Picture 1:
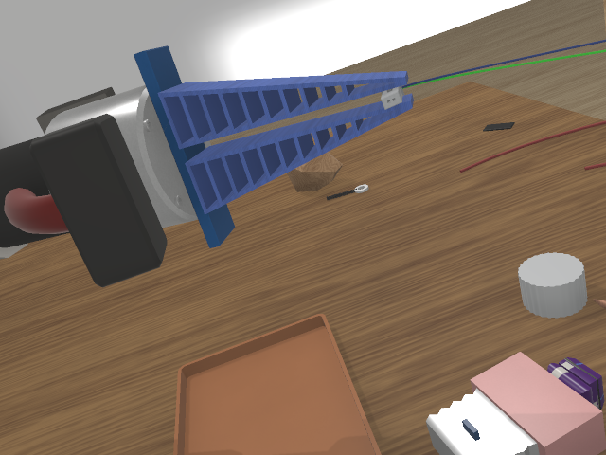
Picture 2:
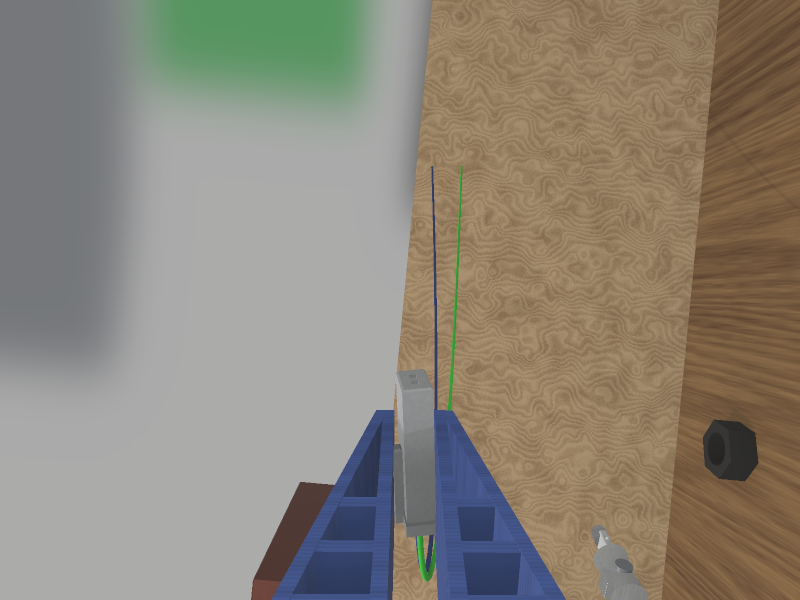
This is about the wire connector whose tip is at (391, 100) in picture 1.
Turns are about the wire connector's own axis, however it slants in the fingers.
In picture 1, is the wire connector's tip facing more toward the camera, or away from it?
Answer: Toward
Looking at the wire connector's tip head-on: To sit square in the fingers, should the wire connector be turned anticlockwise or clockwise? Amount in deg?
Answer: Clockwise, 8°
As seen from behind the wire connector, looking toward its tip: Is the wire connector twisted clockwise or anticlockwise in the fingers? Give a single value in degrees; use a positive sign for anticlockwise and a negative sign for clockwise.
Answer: -8
